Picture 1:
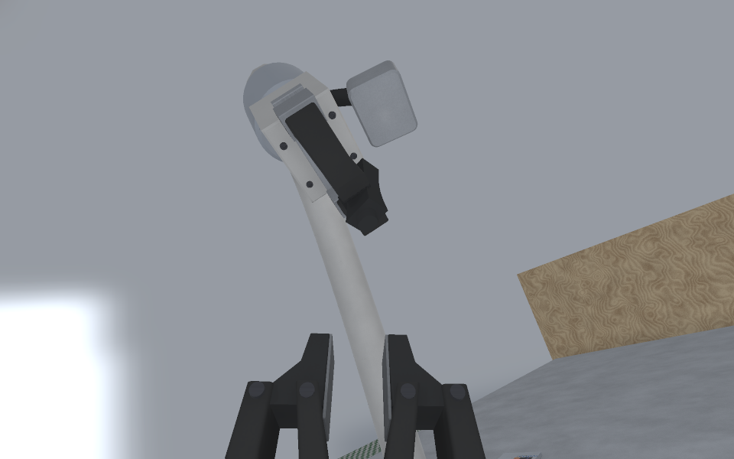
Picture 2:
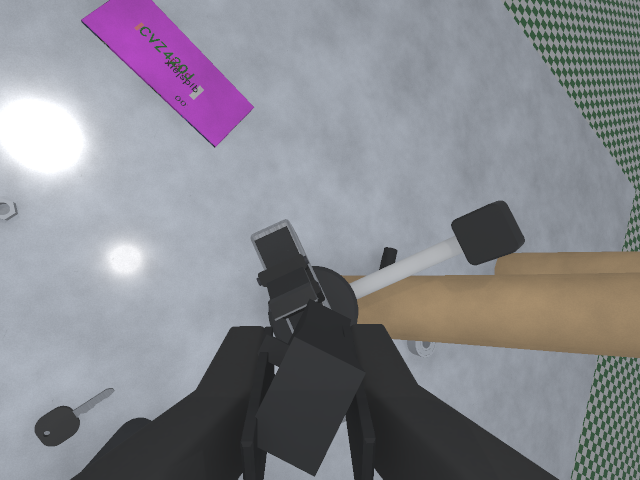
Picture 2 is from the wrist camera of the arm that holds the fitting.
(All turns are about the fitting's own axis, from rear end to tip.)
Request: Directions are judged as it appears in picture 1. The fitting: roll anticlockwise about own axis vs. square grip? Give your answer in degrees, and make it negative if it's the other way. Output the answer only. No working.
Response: 27

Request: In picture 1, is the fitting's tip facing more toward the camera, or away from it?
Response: Toward
